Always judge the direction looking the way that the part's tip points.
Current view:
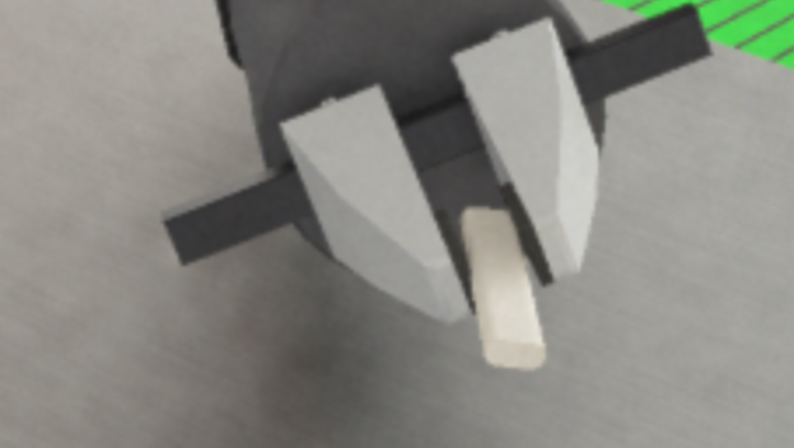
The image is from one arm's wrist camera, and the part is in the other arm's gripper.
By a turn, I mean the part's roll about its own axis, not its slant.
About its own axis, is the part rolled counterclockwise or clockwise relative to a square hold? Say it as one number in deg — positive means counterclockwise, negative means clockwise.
29
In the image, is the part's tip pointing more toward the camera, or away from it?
toward
